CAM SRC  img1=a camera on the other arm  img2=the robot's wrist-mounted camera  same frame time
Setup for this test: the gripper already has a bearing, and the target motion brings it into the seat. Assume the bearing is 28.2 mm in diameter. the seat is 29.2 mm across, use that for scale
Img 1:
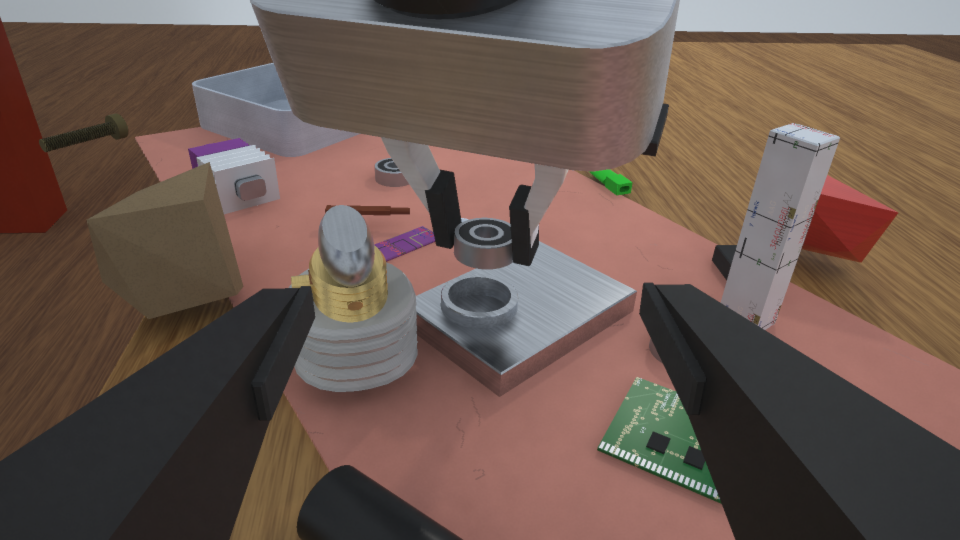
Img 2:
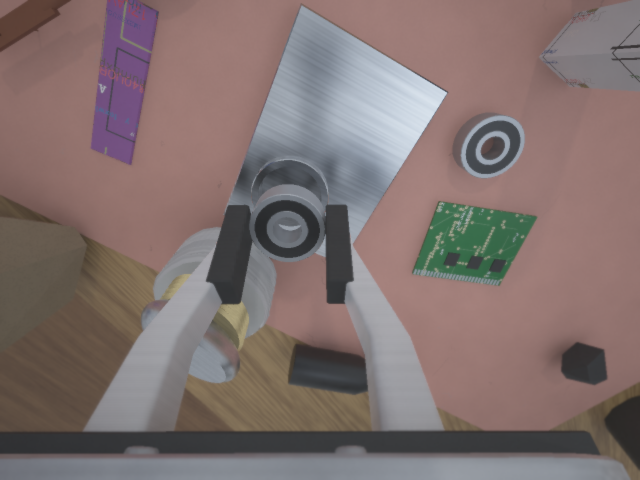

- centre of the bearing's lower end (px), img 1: (485, 252)
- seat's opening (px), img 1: (479, 294)
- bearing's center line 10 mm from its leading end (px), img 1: (486, 232)
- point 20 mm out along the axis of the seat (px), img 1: (481, 256)
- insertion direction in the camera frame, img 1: [-0.03, 0.85, 0.53]
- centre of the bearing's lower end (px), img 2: (289, 218)
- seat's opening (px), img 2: (289, 198)
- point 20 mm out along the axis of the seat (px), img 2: (285, 216)
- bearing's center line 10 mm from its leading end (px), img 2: (287, 229)
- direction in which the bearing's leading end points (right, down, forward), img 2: [0.00, -0.49, 0.87]
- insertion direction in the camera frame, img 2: [0.00, -0.49, 0.87]
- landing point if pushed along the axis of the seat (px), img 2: (294, 197)
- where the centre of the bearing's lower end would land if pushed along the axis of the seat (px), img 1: (483, 294)
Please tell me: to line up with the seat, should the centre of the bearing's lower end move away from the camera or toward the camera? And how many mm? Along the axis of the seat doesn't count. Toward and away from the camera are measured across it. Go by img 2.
away, 0.7 mm
